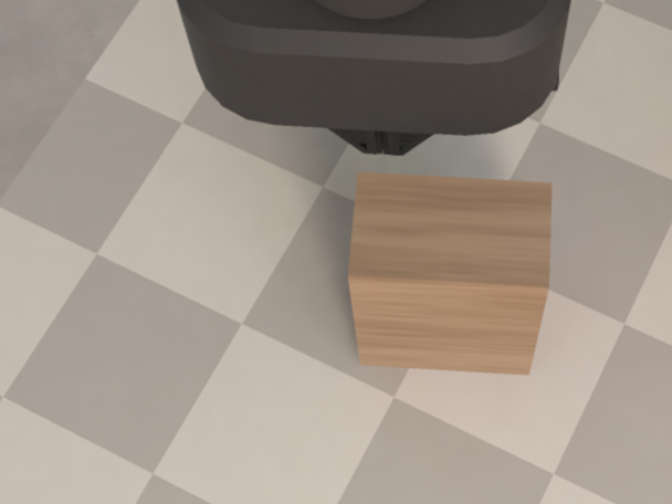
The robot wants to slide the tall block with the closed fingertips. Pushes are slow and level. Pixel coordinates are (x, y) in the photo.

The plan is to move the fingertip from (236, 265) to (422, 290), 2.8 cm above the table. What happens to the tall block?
It slides along with almost no turn.
